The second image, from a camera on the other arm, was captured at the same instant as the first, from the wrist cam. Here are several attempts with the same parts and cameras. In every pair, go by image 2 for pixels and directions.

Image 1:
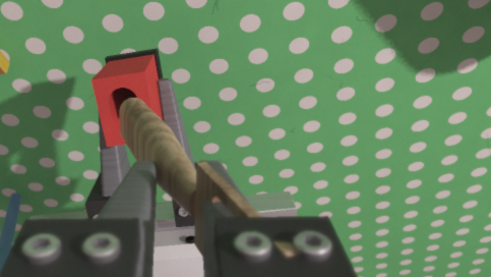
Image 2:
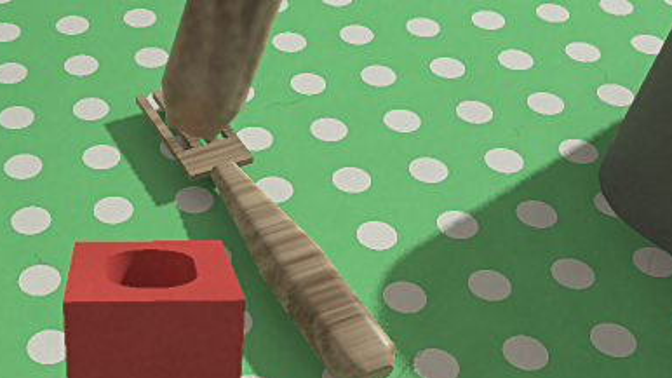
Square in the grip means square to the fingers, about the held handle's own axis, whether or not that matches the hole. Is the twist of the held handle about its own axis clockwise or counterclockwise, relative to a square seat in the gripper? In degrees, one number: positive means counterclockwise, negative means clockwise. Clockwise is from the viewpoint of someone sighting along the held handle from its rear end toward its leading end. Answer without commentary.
-1
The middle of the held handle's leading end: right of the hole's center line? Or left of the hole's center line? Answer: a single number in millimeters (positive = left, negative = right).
-4.8
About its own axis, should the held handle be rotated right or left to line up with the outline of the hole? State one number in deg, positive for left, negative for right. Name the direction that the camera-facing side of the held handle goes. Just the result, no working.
-11
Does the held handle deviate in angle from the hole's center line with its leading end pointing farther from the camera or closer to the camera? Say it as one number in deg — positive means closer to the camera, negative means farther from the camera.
1
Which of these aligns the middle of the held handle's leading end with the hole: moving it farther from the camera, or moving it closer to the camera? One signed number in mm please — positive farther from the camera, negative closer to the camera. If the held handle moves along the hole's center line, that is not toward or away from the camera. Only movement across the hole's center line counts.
-1.5
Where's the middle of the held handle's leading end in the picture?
(191, 130)
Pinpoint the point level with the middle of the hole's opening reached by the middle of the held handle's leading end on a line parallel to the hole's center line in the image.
(188, 264)

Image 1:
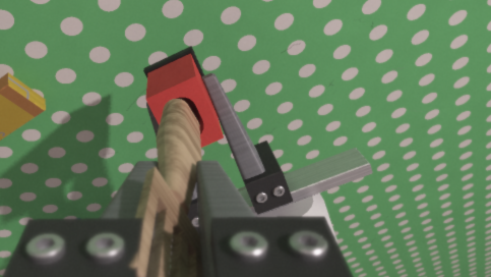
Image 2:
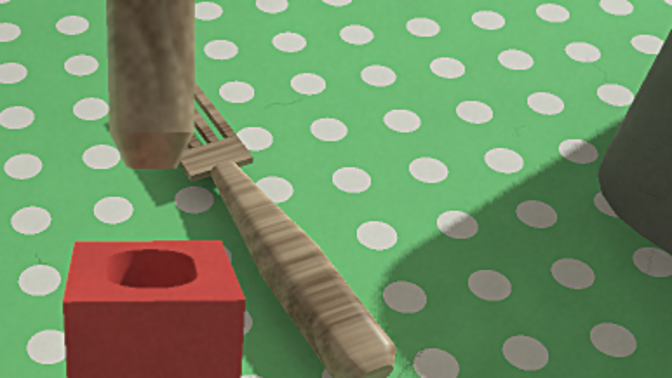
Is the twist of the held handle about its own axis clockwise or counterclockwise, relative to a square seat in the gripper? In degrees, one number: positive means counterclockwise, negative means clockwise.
30
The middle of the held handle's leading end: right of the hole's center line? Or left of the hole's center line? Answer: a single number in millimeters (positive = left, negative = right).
0.0
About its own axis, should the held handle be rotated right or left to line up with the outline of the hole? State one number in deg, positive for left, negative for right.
6
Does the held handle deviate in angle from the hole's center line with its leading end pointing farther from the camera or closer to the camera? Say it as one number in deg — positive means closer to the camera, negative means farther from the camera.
7
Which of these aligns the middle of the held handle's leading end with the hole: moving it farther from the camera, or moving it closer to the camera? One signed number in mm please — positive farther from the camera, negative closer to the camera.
-5.1
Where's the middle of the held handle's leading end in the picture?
(150, 167)
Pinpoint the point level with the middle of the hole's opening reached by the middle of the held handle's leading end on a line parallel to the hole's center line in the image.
(151, 256)

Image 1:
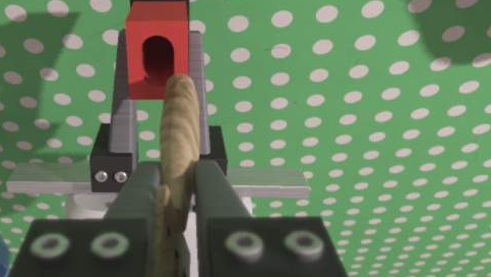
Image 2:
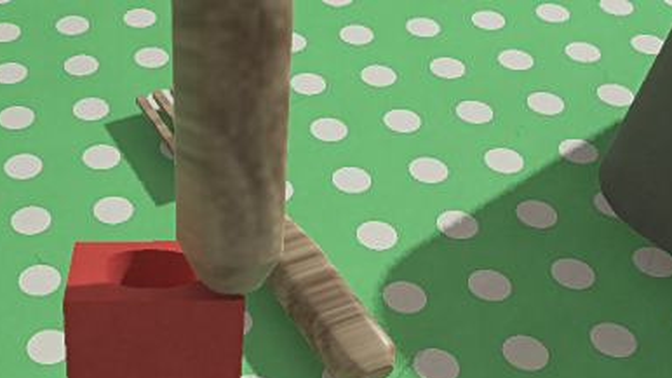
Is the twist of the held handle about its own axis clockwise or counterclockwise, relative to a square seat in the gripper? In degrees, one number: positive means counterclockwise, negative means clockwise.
15
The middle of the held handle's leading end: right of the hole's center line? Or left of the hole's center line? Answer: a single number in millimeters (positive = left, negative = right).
-9.3
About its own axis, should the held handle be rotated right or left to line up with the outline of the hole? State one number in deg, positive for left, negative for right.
15
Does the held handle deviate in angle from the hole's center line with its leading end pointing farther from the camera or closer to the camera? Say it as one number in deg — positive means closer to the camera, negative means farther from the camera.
-1
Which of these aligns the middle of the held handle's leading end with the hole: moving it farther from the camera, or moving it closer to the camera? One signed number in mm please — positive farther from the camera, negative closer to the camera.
9.6
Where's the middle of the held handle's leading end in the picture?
(227, 280)
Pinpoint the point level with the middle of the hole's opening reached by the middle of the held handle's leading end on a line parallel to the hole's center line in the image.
(227, 291)
